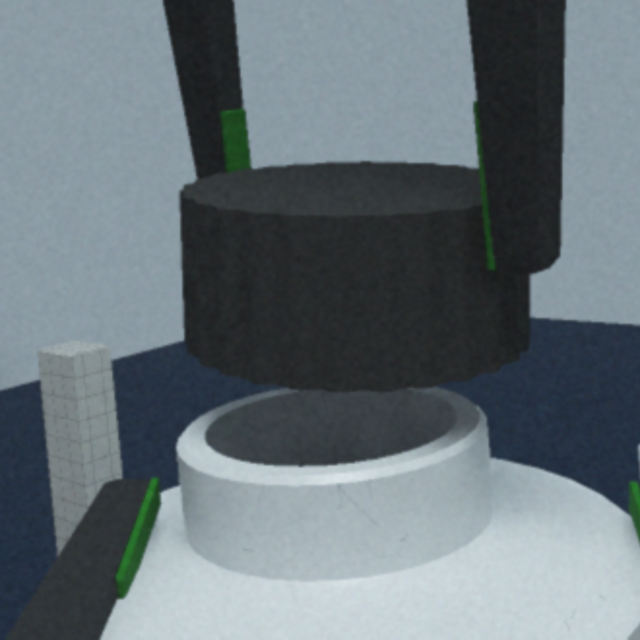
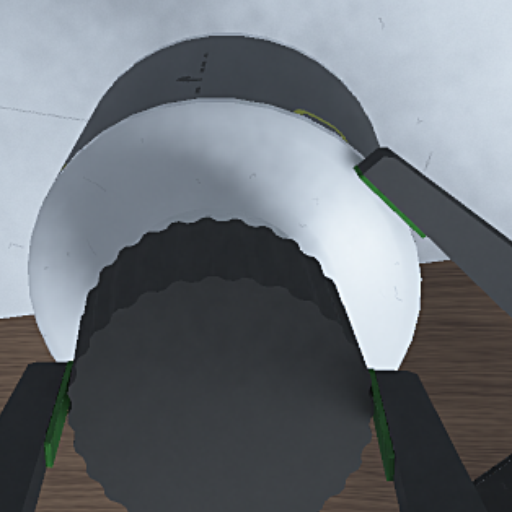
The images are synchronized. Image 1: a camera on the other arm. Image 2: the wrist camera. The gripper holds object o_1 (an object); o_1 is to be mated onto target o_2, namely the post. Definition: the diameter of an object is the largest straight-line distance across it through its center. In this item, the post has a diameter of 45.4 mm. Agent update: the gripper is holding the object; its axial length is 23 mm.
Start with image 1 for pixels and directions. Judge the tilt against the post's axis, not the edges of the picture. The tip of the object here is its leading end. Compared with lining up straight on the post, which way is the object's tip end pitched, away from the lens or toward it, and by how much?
Away from the lens, 4°

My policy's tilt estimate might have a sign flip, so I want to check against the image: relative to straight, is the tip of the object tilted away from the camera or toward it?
The tip is tilted away from the camera.

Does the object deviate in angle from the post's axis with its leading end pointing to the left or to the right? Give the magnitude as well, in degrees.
left, 4°

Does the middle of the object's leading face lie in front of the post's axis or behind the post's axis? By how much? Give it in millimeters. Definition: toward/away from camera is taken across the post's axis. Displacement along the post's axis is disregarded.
behind, 3.9 mm

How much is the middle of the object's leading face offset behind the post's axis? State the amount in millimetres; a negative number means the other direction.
3.9

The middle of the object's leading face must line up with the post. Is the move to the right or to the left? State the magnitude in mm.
left, 4.9 mm
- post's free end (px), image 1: (330,422)
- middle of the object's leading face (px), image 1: (355,333)
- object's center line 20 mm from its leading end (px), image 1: (353,202)
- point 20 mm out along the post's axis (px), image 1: (318,286)
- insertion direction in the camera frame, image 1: [0.09, 1.00, 0.02]
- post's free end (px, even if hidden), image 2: (214,336)
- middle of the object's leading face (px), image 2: (212,340)
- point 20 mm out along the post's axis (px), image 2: (208,394)
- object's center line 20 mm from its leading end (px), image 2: (218,404)
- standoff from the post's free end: 11.8 mm
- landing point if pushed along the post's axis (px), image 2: (215,308)
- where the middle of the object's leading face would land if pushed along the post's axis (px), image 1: (363,411)
